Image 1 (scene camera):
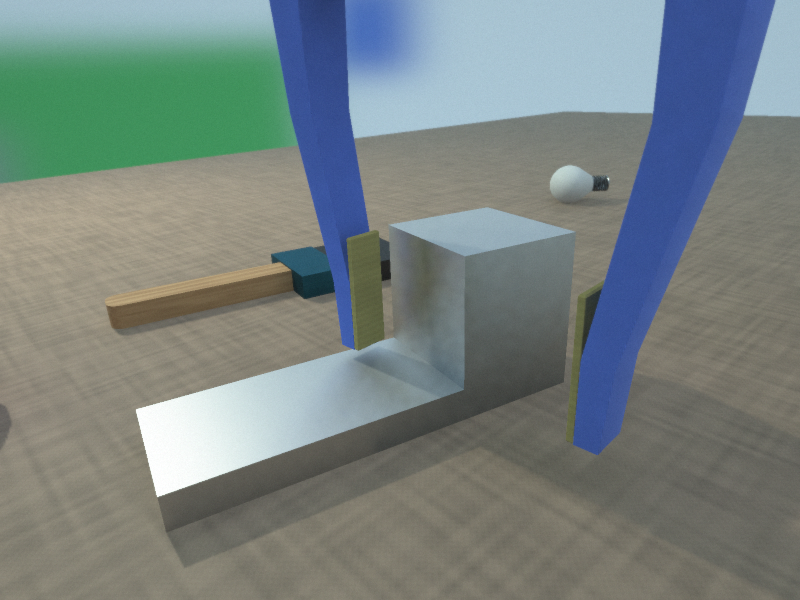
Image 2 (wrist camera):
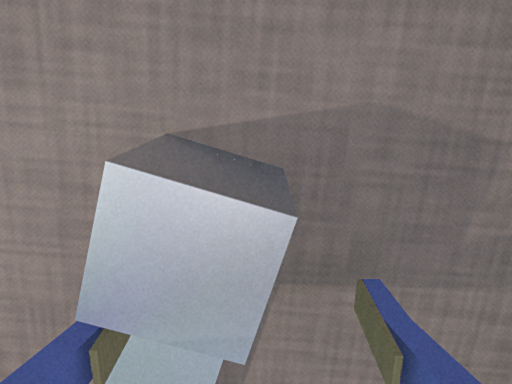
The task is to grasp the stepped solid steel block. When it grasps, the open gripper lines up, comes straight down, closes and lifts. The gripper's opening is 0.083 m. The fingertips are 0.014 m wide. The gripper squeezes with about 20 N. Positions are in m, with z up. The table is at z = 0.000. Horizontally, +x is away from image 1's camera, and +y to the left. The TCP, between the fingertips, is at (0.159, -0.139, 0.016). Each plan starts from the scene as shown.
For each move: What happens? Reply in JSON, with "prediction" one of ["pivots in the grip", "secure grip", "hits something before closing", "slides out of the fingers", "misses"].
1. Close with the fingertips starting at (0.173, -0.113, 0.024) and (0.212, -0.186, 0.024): {"prediction": "secure grip"}
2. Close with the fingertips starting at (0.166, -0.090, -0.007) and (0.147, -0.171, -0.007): {"prediction": "hits something before closing"}
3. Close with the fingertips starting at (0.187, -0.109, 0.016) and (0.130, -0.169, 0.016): {"prediction": "slides out of the fingers"}
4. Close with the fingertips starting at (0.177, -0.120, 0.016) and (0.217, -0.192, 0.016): {"prediction": "secure grip"}
